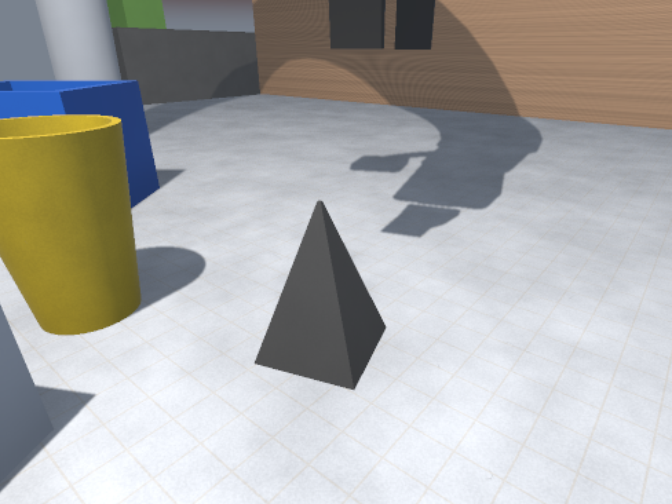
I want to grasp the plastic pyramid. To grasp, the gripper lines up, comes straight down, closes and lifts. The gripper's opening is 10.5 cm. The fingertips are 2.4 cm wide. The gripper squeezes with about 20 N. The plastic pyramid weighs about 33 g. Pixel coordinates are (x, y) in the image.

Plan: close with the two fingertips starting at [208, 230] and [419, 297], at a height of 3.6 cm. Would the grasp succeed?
Yes
